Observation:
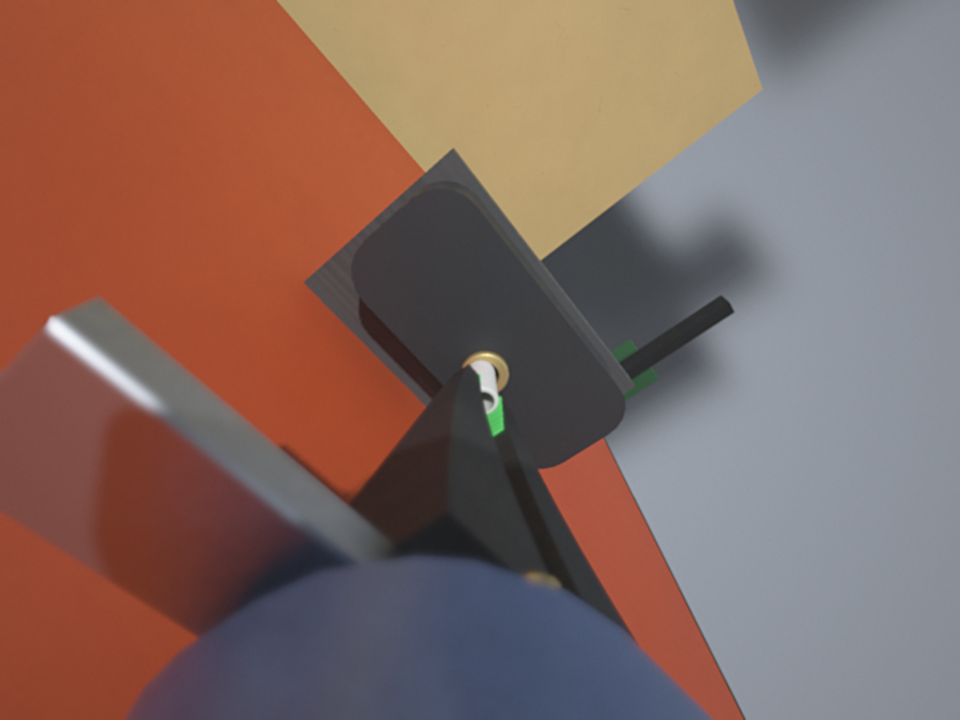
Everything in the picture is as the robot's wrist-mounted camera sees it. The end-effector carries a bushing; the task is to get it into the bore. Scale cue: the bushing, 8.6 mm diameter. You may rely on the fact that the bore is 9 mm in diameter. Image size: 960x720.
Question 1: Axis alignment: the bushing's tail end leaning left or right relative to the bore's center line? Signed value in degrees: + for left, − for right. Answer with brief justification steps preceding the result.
Tip at x=480, y=373
10 mm back along its center line: x=481, y=389
If it were straight, that would be at x=480, y=389
The difference has a component of 1.3 px right
At about 3.48 px/mm, that's 1.3 / 3.48 = 0.4 mm
Its tail end leans asin(0.4 / 10) = 2° that way, so its tip points left
=> -2

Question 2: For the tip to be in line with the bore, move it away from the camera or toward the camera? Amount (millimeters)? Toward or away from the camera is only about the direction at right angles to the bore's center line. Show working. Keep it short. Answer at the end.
Tip at x=480, y=373, bore at x=484, y=376
Gap along the axis ≈ 0.3 mm
Pushed straight in, it lands at x=480, y=372
Its miss has a component of 3.1 px toward the camera
Scale that way ≈ 2.91 px/mm
Offset = 3.1 / 2.91 = 1.1 mm
=> away, 1.1 mm

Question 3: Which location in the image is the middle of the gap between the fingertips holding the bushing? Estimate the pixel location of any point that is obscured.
x=482, y=391

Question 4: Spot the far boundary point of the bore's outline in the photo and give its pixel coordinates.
x=484, y=388

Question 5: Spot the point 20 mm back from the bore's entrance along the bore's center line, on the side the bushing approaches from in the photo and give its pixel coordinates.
x=485, y=409

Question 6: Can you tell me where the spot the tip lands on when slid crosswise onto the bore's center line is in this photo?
x=484, y=376

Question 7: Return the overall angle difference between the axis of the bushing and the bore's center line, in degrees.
2°
